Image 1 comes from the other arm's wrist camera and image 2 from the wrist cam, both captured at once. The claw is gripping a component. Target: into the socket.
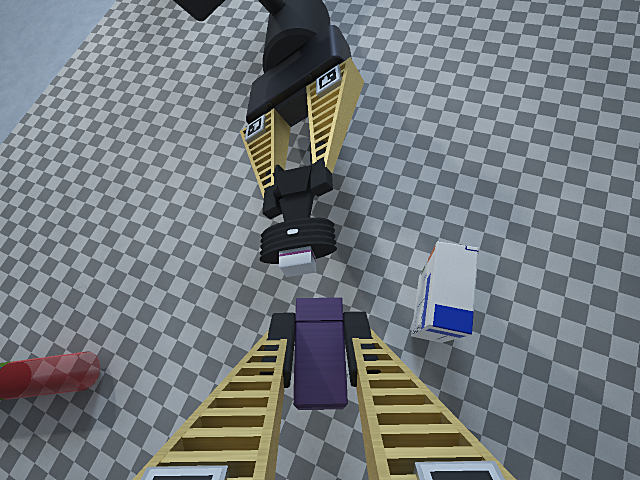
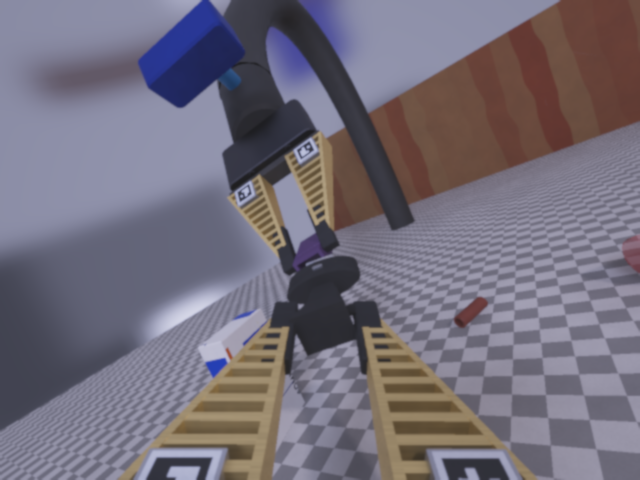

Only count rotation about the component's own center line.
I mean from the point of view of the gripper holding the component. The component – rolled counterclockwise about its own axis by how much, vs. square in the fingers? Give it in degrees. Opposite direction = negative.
21
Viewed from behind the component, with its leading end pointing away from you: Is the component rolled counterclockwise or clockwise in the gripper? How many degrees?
21 deg counterclockwise
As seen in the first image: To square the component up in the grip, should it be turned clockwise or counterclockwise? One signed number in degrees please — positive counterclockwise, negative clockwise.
21
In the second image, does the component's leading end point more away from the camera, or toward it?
away
